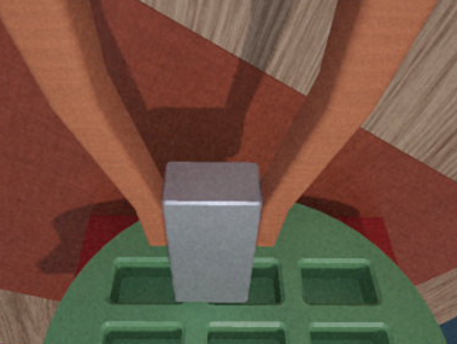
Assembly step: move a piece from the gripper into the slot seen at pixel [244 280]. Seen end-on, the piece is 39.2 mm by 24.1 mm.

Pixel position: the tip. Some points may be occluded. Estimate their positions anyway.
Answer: (211, 283)

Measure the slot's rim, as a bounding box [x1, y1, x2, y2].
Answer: [207, 260, 282, 301]

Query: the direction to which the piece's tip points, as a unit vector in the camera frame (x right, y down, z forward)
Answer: [-0.02, 0.65, 0.76]

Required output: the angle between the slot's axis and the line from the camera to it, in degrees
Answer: 27.5 deg

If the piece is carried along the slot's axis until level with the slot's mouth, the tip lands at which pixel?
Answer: (211, 284)

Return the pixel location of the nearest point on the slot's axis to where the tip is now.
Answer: (244, 278)

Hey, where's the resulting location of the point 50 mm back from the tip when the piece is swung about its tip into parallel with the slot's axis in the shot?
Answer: (211, 232)

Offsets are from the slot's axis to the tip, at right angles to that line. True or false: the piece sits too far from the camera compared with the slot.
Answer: False

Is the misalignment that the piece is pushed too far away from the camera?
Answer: No

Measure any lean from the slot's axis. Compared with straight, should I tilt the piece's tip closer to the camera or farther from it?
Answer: Farther from the camera.
